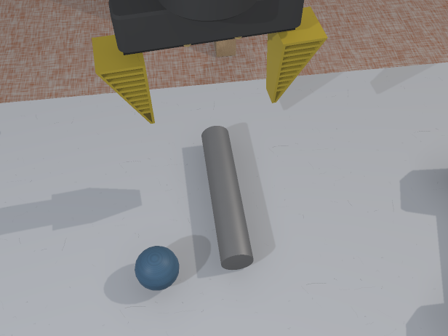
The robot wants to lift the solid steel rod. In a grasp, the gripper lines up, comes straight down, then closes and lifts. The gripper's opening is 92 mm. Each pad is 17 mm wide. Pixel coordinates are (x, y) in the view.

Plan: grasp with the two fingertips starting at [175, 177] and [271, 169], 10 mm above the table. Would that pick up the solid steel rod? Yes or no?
Yes
